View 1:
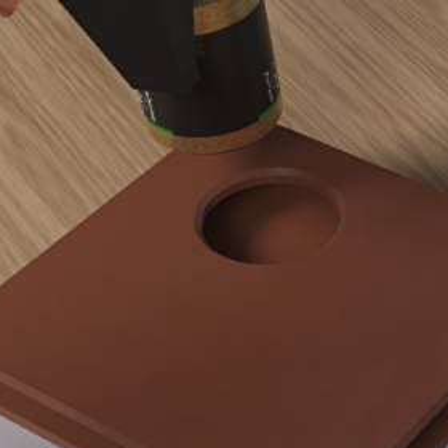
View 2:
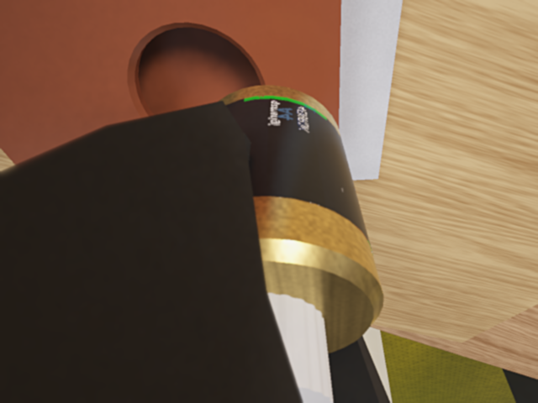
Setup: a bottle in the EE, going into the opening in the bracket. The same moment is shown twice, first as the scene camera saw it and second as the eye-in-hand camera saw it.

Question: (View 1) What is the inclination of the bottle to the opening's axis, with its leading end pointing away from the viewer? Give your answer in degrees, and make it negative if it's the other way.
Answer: -2
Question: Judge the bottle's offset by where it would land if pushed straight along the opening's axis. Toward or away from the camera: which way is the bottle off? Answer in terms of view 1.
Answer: Away from the camera
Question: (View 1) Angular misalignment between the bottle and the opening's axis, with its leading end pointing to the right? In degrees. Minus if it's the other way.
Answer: 3
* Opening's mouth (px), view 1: (270, 214)
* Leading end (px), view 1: (216, 118)
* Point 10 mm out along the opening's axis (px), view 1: (266, 187)
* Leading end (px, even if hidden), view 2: (268, 151)
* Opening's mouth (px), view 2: (198, 99)
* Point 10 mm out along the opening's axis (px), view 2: (190, 115)
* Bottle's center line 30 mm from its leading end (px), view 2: (266, 232)
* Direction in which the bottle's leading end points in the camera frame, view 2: [0.01, -0.70, 0.72]
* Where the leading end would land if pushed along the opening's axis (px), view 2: (273, 114)
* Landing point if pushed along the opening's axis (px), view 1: (224, 174)
